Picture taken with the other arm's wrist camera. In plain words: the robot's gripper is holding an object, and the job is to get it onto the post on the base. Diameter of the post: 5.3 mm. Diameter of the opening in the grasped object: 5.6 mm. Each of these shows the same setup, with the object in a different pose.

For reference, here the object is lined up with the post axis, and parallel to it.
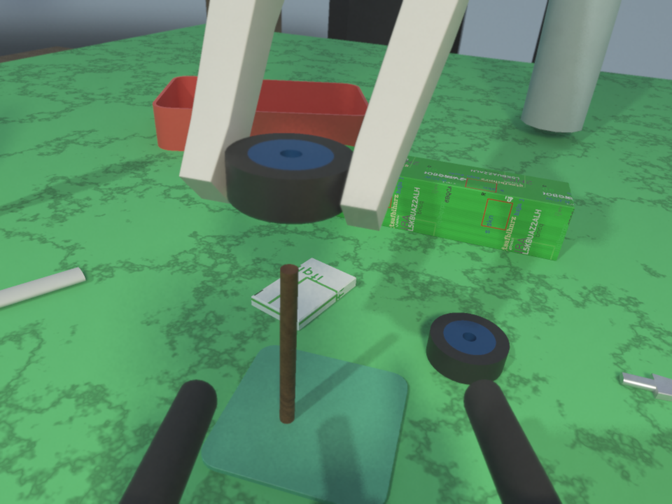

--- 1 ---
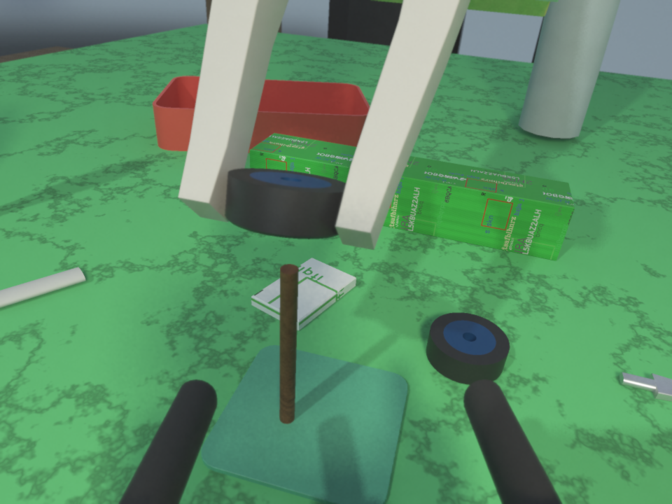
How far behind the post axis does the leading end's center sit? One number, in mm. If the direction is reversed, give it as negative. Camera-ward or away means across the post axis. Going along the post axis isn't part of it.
-0.5

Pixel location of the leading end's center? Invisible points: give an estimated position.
(286, 222)

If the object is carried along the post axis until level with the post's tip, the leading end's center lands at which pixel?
(285, 269)

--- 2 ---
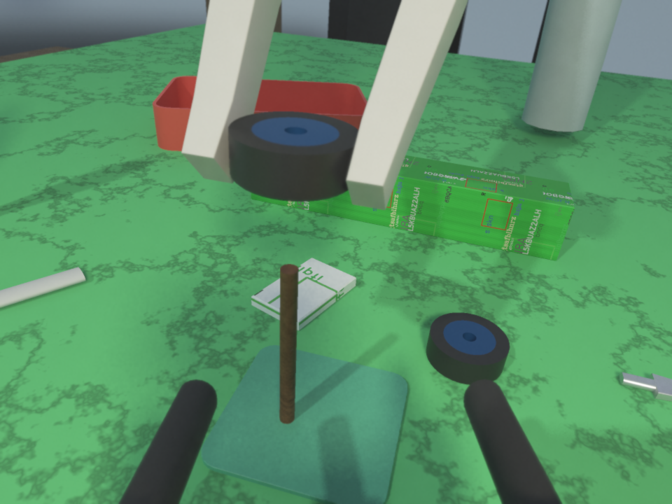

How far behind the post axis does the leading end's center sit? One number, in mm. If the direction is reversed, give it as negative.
0.7

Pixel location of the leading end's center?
(294, 175)

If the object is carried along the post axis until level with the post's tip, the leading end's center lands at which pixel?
(292, 267)

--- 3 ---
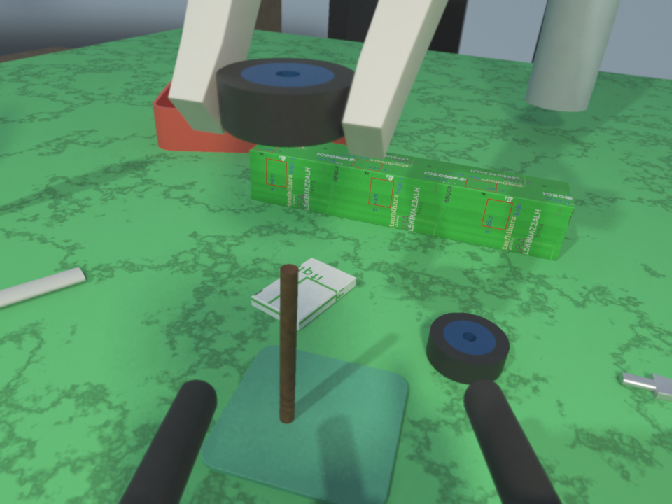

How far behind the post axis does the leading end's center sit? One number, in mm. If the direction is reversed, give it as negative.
1.3

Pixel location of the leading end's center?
(288, 123)

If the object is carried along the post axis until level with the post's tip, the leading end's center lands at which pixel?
(287, 266)

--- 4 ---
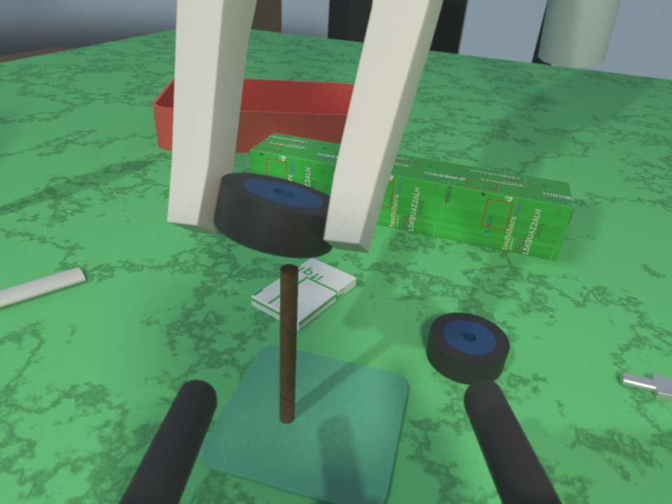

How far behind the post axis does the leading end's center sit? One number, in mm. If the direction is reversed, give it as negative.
-1.7

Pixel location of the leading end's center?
(273, 234)

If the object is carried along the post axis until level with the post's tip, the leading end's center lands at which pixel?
(274, 272)

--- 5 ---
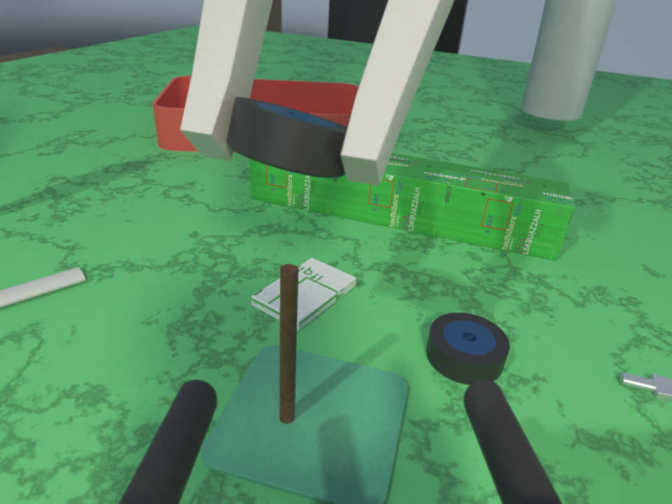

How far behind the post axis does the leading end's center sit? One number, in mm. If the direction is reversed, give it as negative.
7.0

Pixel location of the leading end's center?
(286, 159)

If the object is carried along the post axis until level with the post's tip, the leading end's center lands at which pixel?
(285, 255)

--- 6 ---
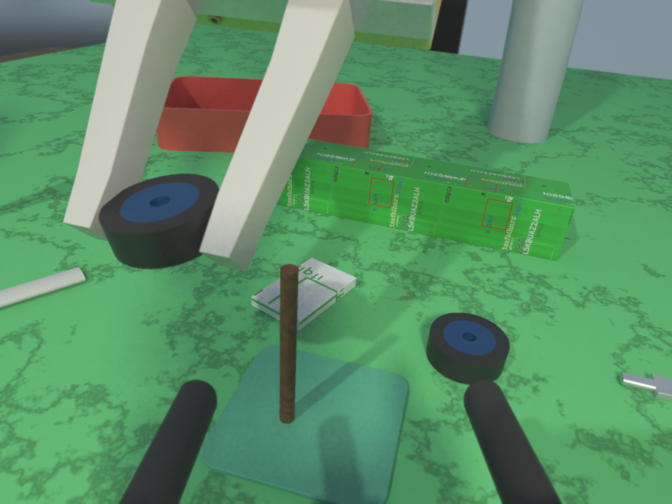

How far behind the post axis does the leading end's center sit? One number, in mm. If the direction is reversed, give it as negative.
13.3

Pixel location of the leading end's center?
(172, 236)

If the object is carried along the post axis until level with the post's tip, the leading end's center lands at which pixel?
(174, 250)
